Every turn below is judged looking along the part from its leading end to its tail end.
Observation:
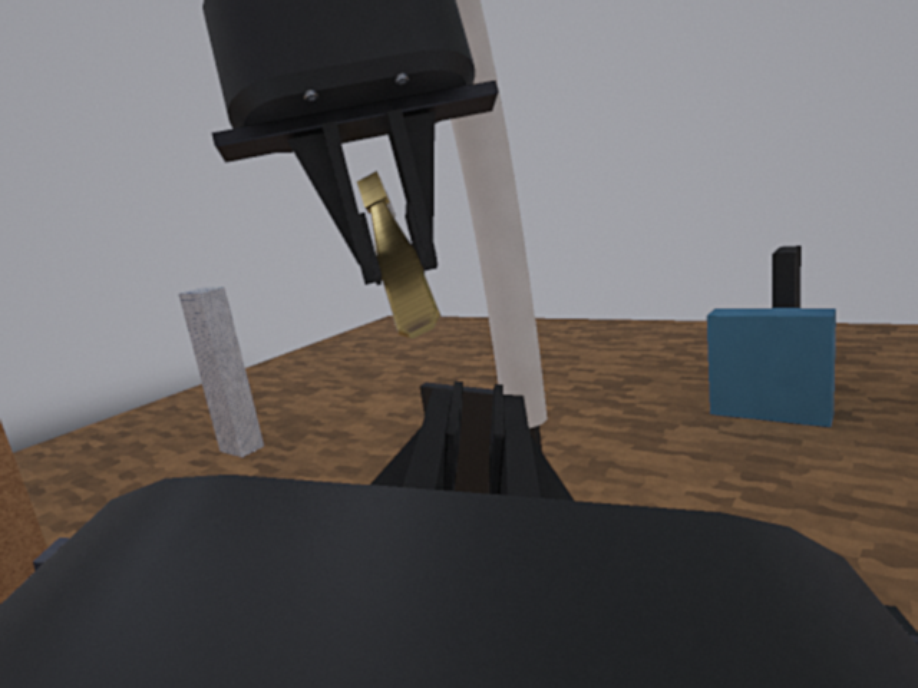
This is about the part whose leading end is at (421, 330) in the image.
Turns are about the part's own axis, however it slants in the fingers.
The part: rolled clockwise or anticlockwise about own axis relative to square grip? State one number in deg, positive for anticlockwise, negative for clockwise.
18

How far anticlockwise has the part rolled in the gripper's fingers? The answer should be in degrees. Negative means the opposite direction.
18
